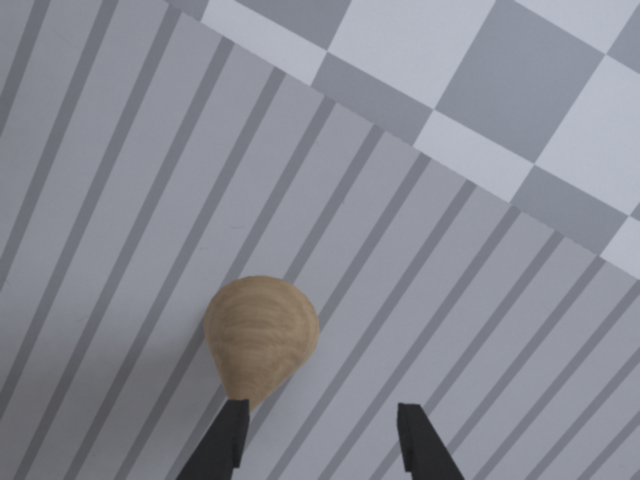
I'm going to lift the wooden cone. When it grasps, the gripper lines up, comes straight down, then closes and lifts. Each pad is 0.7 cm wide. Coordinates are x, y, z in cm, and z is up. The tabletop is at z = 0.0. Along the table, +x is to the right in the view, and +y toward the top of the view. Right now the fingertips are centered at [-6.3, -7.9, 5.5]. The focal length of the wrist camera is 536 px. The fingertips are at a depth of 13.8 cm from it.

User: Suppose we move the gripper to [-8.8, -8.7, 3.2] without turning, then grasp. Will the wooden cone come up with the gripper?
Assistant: Yes.

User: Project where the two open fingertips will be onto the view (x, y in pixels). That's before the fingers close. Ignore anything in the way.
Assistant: [180, 382] and [305, 385]

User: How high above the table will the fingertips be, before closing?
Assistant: 3.2 cm
